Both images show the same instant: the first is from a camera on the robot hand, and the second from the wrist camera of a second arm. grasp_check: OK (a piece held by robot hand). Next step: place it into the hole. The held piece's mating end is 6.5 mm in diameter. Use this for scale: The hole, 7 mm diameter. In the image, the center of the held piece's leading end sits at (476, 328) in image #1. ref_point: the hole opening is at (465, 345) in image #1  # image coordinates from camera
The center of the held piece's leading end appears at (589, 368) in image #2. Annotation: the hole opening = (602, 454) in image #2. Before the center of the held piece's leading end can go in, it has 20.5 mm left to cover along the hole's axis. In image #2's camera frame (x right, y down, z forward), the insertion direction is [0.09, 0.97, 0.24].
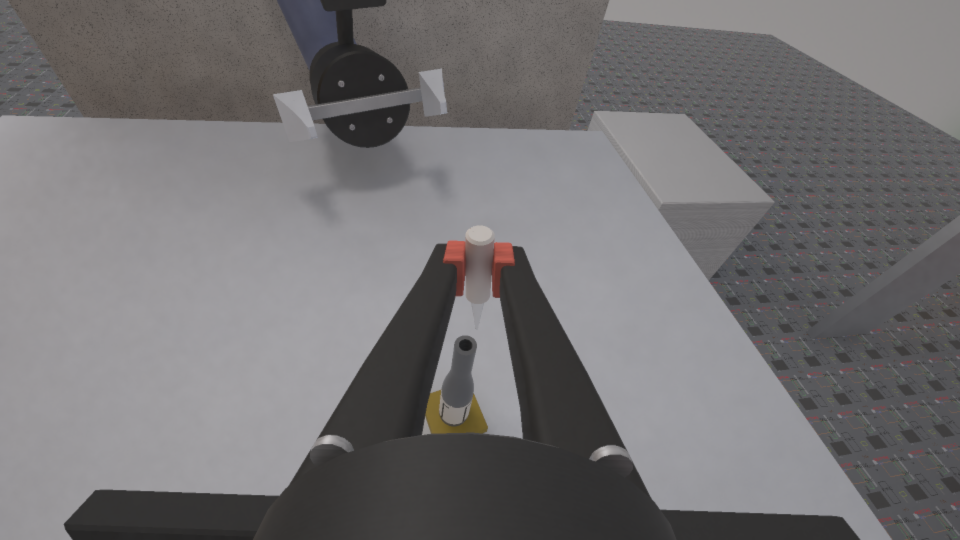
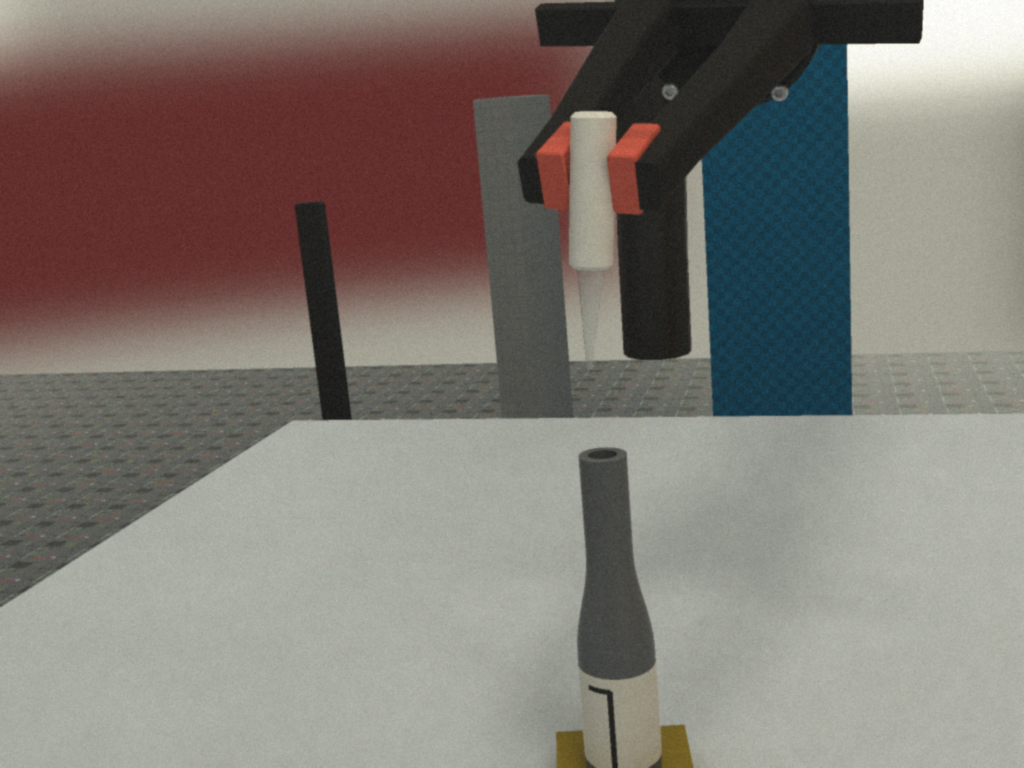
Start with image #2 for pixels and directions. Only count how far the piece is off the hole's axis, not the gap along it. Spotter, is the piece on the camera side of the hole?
No

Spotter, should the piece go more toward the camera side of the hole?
Yes

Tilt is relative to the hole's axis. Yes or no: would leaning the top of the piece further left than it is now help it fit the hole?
yes

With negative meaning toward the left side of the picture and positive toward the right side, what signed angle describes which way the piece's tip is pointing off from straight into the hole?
-5°

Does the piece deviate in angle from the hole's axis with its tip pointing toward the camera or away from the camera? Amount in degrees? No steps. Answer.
2 degrees away

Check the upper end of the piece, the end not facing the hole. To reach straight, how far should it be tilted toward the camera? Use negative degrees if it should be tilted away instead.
-2°

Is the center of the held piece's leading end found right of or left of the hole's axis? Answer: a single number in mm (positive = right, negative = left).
-1.7

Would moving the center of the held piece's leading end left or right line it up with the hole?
Right
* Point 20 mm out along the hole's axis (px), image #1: (469, 322)
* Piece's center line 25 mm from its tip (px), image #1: (477, 294)
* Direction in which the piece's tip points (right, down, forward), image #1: [-0.03, 0.67, 0.74]
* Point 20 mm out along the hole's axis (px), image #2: (596, 373)
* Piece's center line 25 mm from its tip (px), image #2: (590, 264)
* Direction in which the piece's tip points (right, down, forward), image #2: [0.00, 0.96, 0.28]
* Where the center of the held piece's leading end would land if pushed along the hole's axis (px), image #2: (595, 449)
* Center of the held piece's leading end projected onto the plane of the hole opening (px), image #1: (471, 351)
